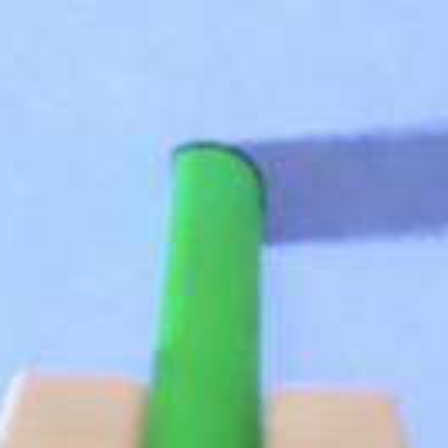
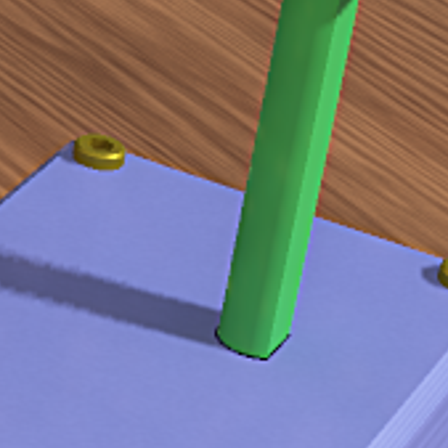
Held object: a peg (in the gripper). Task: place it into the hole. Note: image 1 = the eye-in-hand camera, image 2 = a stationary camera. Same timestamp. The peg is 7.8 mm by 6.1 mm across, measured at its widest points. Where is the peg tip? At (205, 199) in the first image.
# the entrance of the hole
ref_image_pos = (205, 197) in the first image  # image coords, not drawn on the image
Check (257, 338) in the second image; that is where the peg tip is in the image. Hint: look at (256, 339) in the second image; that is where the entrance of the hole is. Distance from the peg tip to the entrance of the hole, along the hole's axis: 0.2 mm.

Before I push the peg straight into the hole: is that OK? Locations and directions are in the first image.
Yes. It's lined up and straight, so guide it straight in.
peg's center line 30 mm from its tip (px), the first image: (193, 372)
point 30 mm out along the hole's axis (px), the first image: (193, 370)
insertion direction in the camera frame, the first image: [0.00, -0.41, 0.91]
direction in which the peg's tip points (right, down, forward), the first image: [0.00, -0.41, 0.91]
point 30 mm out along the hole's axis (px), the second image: (314, 54)
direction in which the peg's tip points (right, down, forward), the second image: [-0.18, 0.81, 0.56]
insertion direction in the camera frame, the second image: [-0.18, 0.81, 0.56]
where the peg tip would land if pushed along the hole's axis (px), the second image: (256, 339)
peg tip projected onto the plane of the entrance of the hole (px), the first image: (205, 198)

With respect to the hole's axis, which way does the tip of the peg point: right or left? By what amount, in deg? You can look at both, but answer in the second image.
0°
